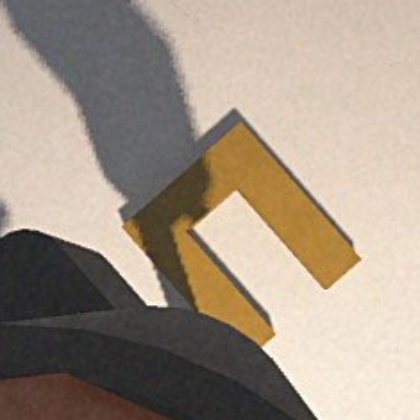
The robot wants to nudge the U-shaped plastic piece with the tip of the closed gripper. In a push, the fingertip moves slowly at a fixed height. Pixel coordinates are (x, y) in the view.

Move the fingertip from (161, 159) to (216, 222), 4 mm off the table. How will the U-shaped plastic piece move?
It slides along with almost no turn.
